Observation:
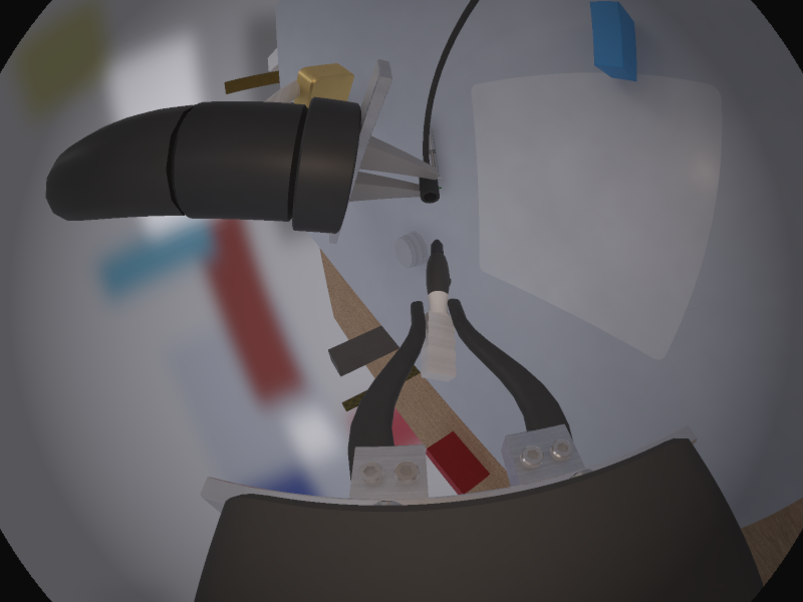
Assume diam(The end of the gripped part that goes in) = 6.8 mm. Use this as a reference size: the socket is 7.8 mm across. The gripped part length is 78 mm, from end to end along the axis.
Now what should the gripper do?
Tilt the gripped part's tail end 3° right and 14° to the far side, pivoting on its tip. Move the gripped part 1 mm left and 4 mm to the near side. Then push it straight in.
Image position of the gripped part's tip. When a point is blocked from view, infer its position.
[436, 241]
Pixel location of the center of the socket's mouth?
[430, 197]
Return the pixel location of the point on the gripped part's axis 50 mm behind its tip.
[438, 318]
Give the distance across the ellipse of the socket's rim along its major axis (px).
13 px
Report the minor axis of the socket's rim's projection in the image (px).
8 px
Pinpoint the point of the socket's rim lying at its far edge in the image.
[430, 201]
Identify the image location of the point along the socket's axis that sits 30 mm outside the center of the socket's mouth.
[434, 237]
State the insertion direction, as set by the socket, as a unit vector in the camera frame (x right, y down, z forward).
[-0.02, -0.93, 0.37]
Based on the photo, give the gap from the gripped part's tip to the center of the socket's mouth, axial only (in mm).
30 mm
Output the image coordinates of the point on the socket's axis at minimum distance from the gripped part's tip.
[434, 237]
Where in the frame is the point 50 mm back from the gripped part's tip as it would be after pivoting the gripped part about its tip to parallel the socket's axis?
[444, 328]
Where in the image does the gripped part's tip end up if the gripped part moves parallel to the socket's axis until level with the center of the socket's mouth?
[432, 200]
